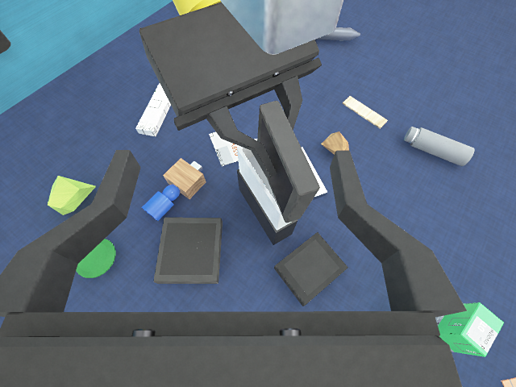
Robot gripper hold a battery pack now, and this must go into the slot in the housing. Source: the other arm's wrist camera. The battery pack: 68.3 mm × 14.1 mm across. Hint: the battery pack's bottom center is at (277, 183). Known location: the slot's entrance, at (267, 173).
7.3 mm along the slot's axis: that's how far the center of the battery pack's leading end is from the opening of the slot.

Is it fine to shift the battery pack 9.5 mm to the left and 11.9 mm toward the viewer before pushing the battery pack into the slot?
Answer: Not yet. That move goes the wrong way. Swing the battery pack's top 2° to the left and 3° away from the viewer, pivoting on its bottom. Turn it 10° anticlockwise, as seen from its top. Move the battery pack 9.5 mm to the left and 11.9 mm away from the viewer. Then guide it straight in.
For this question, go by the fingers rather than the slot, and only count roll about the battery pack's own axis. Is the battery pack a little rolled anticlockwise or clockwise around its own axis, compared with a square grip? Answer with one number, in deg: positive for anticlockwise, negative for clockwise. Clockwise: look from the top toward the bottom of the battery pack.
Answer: -10
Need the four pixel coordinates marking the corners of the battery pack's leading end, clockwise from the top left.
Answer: (256, 152), (270, 148), (300, 217), (285, 222)
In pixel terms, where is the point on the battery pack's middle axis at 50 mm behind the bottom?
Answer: (285, 154)
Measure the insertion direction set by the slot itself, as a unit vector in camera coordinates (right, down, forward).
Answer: [-0.02, 0.45, 0.89]
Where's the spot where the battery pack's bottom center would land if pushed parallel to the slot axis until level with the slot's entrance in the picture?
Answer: (277, 187)
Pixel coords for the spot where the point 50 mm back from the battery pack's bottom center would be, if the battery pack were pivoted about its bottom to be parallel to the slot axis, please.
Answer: (283, 150)
